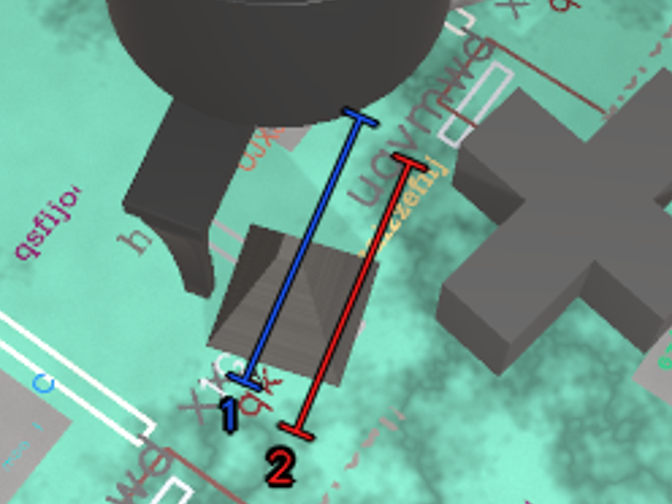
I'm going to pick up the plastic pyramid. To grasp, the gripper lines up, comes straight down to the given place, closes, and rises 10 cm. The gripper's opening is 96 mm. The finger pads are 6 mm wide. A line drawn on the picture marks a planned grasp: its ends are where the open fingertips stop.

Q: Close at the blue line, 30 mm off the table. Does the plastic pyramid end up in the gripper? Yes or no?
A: Yes
